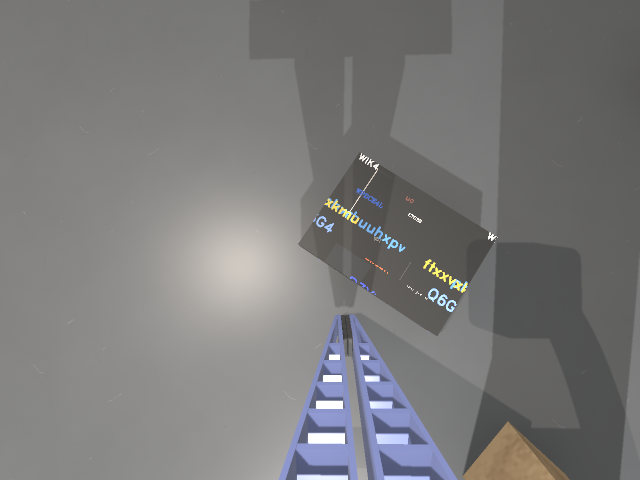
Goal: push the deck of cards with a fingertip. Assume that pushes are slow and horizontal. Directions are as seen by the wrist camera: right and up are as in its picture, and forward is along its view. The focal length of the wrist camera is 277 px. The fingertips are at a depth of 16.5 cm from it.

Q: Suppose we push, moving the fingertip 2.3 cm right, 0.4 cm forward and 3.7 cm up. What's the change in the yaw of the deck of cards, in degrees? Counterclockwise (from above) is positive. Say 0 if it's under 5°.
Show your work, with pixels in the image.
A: The push goes from (344, 323) to (381, 259).
In the image, it goes mostly up.
The center of mass is at (393, 242).
The push's line passes through the center of mass.
Pushing up, through the center of mass, slides it with almost no turn.
Answer: 0
